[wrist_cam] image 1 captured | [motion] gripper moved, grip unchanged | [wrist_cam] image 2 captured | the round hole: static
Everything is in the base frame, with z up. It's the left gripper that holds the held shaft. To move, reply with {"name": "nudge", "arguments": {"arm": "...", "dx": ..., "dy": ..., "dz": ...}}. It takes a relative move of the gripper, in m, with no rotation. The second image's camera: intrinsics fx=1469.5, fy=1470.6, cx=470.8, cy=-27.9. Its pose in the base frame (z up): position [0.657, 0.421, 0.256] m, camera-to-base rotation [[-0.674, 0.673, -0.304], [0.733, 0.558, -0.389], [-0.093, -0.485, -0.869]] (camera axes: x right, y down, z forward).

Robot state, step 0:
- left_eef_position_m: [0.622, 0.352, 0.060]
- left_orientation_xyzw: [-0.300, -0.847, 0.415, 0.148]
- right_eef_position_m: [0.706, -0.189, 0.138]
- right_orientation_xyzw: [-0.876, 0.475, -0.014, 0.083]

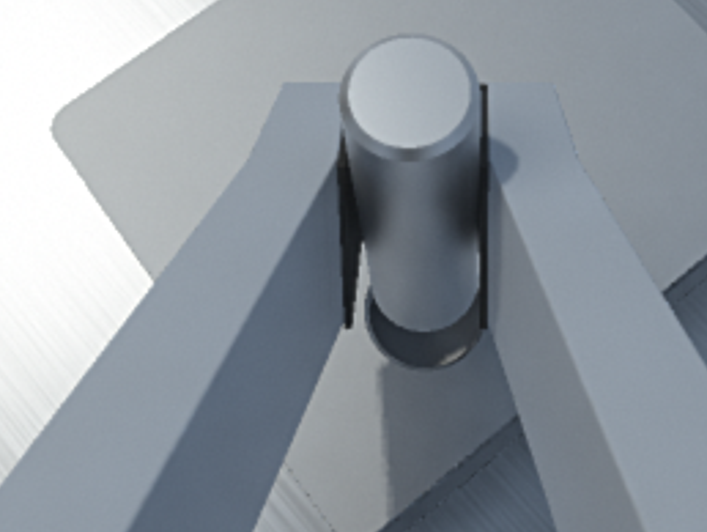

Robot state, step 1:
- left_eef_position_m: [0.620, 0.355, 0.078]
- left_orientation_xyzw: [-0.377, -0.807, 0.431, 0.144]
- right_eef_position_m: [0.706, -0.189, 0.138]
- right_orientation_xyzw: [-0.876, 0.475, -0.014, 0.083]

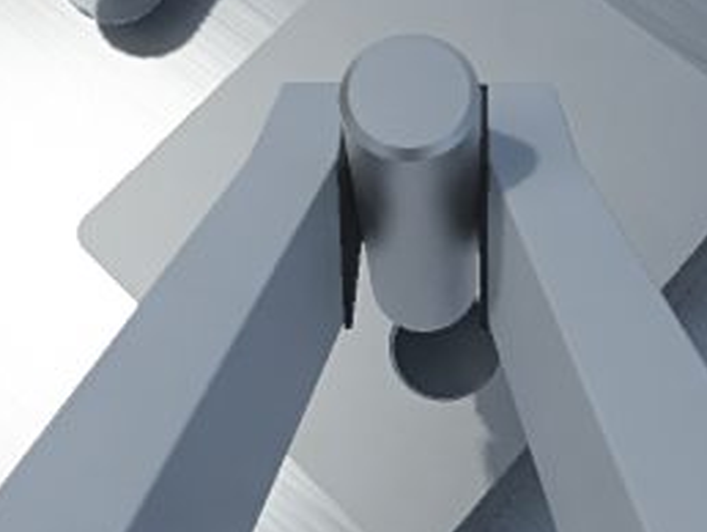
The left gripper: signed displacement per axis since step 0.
[-0.002, 0.003, 0.018]

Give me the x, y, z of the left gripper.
[0.620, 0.355, 0.078]

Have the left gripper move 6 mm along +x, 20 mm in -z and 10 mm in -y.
{"name": "nudge", "arguments": {"arm": "left", "dx": 0.006, "dy": -0.010, "dz": -0.020}}

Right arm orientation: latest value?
[-0.876, 0.475, -0.014, 0.083]
